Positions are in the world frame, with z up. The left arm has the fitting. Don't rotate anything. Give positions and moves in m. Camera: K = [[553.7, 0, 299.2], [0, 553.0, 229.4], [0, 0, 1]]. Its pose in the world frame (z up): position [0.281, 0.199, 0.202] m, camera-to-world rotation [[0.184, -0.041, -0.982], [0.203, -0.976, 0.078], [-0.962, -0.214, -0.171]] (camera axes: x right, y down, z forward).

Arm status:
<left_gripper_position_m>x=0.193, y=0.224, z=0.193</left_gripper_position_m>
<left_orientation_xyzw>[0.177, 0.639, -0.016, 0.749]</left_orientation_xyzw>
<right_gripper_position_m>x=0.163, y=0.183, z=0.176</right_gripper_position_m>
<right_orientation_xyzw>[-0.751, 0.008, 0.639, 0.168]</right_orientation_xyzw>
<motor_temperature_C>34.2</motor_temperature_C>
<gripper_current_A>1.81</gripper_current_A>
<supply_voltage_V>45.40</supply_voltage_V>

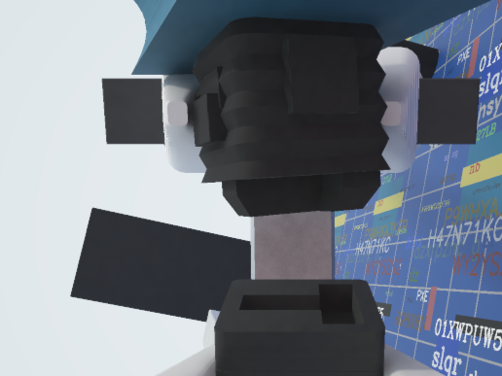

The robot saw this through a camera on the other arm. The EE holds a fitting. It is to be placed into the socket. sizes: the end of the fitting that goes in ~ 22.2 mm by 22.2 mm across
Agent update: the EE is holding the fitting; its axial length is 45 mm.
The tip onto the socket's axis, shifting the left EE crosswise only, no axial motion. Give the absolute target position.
x=0.187, y=0.226, z=0.191
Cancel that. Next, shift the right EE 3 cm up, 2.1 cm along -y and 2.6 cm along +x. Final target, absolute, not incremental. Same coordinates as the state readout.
x=0.189, y=0.162, z=0.206
